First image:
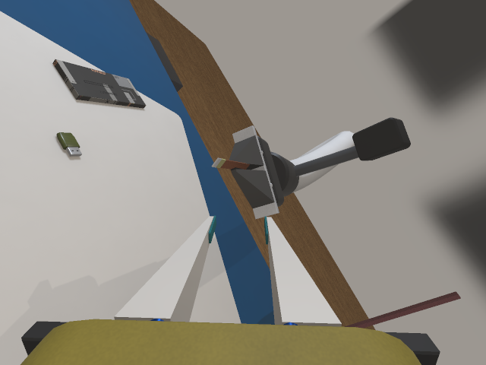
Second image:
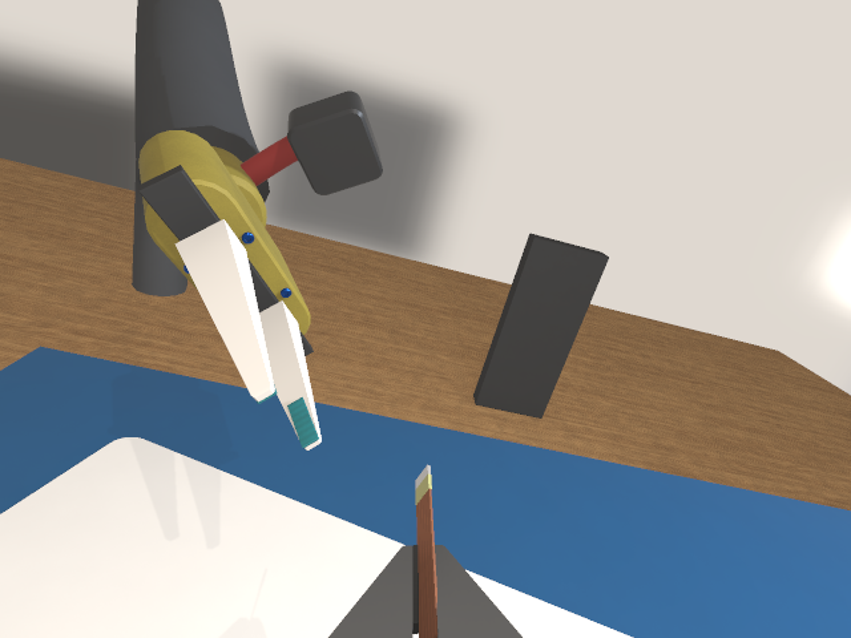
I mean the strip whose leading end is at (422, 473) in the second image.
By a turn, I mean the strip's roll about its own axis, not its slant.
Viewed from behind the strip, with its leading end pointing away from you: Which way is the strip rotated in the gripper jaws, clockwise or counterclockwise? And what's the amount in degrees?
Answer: Clockwise, 30°

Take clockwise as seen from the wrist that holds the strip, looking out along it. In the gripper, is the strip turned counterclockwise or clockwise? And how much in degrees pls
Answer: Clockwise, 30°

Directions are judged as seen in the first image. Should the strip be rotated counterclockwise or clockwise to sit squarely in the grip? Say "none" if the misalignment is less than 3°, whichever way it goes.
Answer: Clockwise

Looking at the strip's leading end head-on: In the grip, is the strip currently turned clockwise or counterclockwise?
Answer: Counterclockwise

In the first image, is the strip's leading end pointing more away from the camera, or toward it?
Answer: Toward
